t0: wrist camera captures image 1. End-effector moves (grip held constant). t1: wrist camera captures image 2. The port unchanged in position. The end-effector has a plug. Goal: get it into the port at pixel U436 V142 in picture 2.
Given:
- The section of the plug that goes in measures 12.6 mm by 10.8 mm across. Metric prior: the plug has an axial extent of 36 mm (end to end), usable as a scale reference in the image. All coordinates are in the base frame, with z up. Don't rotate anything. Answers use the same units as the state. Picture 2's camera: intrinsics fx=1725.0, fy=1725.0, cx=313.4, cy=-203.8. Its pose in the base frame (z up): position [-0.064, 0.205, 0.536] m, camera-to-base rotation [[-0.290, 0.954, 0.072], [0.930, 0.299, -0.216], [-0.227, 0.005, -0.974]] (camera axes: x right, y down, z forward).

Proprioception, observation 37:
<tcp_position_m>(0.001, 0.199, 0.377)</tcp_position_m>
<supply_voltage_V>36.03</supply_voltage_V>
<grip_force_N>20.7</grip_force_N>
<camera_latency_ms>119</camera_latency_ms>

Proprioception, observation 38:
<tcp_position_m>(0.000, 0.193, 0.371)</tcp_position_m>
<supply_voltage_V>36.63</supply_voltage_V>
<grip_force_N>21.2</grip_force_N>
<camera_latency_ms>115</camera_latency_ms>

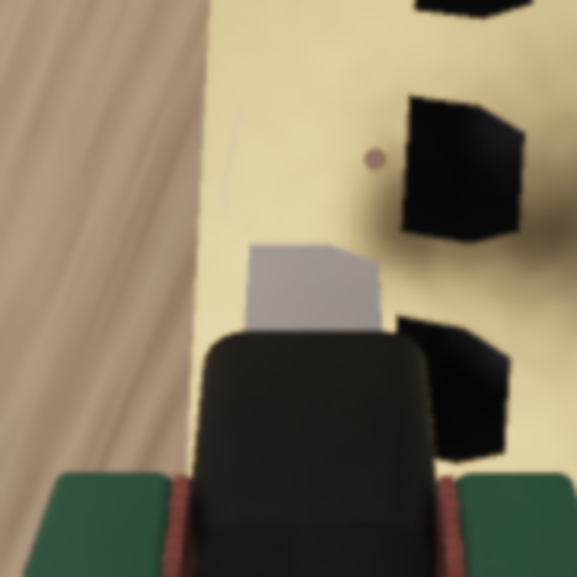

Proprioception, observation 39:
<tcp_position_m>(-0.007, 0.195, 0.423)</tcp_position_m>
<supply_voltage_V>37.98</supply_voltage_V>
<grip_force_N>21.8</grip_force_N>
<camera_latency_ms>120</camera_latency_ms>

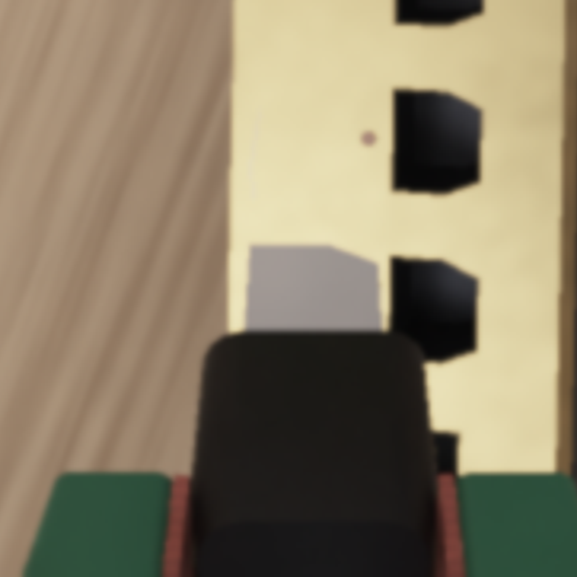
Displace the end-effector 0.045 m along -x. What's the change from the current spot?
(-0.045, 0.000, 0.000)
